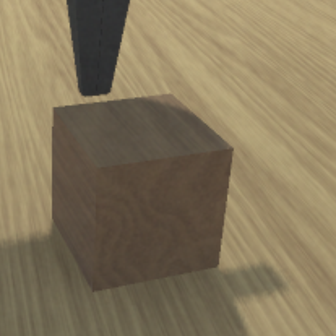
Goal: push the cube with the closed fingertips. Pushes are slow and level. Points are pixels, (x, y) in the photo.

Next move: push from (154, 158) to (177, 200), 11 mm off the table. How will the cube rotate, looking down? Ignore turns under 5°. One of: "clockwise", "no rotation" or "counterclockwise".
clockwise
